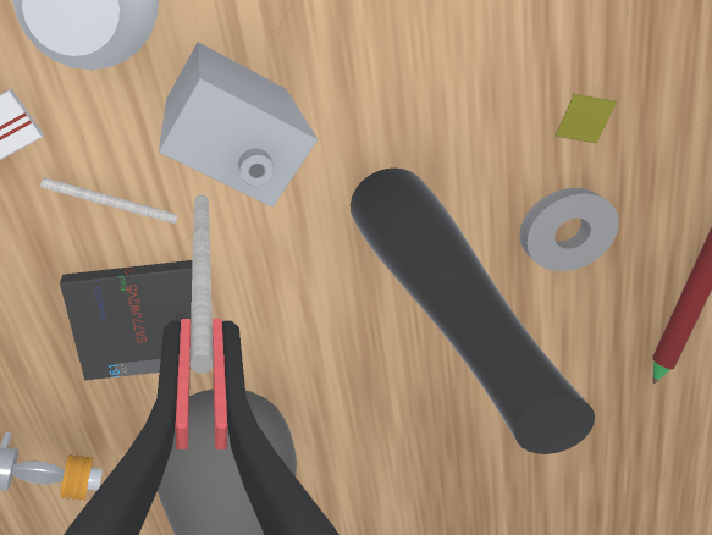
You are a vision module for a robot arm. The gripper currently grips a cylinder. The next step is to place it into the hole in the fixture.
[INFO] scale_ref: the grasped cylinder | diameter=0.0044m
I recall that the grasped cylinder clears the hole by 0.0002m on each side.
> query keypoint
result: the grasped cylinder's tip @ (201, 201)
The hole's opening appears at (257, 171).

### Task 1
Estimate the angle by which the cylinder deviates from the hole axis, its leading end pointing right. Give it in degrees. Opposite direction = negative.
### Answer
1

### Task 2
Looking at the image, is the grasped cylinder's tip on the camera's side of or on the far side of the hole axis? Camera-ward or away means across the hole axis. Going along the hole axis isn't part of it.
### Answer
far side

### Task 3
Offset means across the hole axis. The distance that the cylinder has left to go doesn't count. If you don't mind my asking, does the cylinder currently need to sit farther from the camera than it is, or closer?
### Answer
closer

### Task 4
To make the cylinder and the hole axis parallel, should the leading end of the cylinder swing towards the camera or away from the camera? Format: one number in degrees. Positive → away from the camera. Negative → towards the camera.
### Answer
-1

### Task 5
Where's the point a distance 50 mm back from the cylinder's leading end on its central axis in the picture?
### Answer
(201, 323)

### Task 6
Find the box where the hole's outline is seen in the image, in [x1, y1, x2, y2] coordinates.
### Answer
[249, 164, 265, 178]

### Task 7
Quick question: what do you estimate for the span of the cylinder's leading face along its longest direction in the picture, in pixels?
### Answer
14 px

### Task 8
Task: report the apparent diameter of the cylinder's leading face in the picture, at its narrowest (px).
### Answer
13 px

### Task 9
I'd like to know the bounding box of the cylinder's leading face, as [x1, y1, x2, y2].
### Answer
[194, 194, 208, 207]

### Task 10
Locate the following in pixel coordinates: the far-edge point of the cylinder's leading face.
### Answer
(202, 207)

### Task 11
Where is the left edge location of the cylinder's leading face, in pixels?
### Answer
(194, 202)

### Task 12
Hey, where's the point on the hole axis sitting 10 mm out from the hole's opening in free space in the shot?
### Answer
(261, 187)

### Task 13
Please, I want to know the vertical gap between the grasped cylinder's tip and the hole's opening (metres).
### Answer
0.0029 m

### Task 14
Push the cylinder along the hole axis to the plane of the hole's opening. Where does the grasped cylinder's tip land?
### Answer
(201, 196)
